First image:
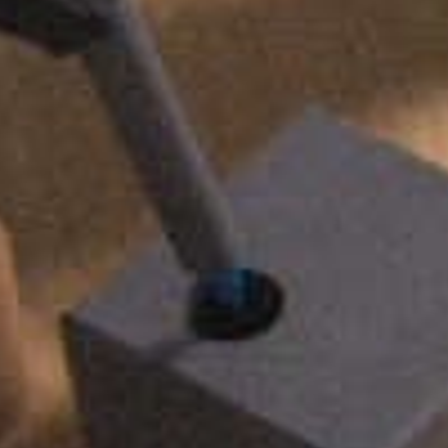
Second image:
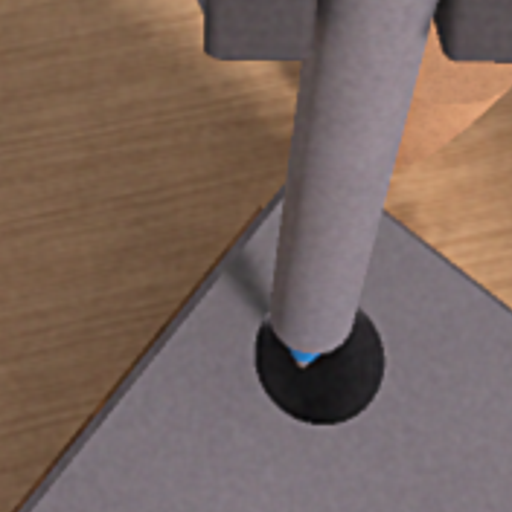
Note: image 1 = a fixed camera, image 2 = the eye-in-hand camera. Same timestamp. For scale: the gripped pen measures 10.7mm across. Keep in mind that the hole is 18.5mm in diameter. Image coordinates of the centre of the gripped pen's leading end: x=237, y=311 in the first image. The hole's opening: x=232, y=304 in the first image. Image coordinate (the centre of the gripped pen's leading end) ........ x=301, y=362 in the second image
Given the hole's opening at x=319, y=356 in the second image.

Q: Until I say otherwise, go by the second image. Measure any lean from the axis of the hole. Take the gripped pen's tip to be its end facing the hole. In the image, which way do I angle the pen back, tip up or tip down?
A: Tip up
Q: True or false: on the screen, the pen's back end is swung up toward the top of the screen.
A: True
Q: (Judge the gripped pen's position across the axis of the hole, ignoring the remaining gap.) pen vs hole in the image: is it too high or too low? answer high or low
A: low
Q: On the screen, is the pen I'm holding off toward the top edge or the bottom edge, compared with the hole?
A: bottom
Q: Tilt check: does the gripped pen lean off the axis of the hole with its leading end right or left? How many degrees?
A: Right, 7°
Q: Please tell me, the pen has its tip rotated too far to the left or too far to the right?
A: Too far to the right.
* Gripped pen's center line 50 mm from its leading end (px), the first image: x=152, y=129
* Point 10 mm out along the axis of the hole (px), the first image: x=226, y=264
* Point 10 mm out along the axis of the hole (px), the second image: x=335, y=341
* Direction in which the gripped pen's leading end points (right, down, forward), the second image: [-0.02, 0.60, 0.80]
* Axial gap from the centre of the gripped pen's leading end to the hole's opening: 1 mm
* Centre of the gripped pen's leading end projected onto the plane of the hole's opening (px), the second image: x=300, y=364
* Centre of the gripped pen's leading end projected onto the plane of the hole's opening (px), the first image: x=238, y=315
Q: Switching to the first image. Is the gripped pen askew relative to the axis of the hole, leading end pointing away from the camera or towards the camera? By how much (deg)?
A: Away, 5°
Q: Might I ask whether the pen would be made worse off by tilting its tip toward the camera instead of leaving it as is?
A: No
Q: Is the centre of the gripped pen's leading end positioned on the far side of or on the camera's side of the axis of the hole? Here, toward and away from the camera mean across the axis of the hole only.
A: Camera's side
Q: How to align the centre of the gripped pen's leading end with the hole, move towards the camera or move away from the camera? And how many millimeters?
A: Away, 3 mm
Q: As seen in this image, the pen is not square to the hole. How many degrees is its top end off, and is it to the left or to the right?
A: 10 degrees, to the left
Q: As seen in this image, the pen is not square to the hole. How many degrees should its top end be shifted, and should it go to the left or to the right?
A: 10 degrees, to the right
